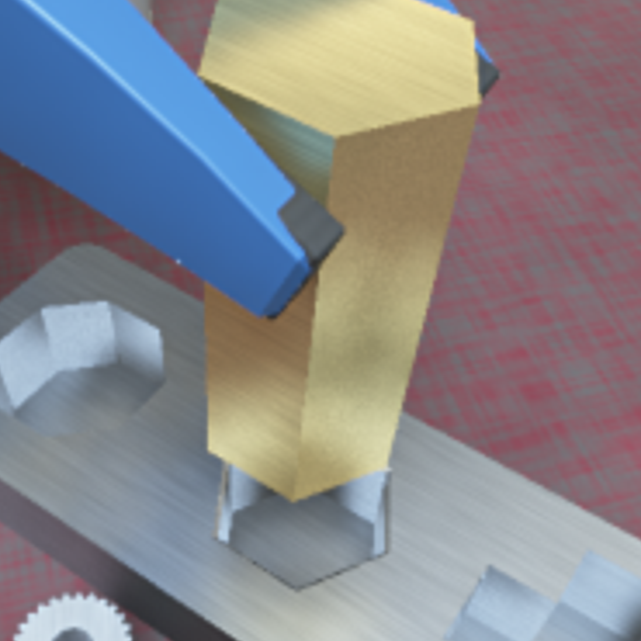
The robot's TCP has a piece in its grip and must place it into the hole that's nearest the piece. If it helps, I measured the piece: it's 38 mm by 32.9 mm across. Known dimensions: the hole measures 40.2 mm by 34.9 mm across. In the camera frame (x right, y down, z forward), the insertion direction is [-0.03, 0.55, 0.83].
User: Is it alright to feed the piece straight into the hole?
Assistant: No. Move the piece 2.1 mm right and 2.3 mm to the near side. Then slide it straight in.
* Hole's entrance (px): (304, 502)
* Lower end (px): (300, 419)
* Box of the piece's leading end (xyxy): [210, 350, 387, 497]
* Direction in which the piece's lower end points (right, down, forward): [-0.06, 0.58, 0.81]
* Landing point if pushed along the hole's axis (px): (295, 492)
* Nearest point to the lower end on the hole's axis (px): (310, 429)
